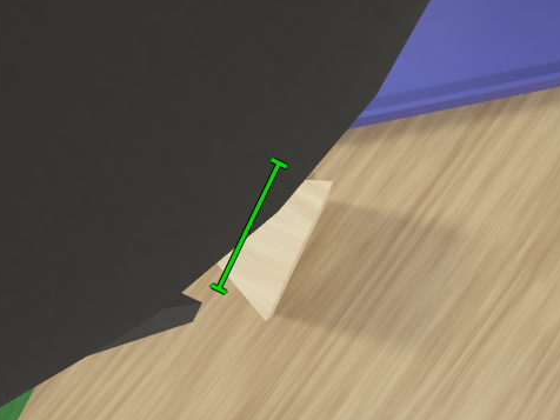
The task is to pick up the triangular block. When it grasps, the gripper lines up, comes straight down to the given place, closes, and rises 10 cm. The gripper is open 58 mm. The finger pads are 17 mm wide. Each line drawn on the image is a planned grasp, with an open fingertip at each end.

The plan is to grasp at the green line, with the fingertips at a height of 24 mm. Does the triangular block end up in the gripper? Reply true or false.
true
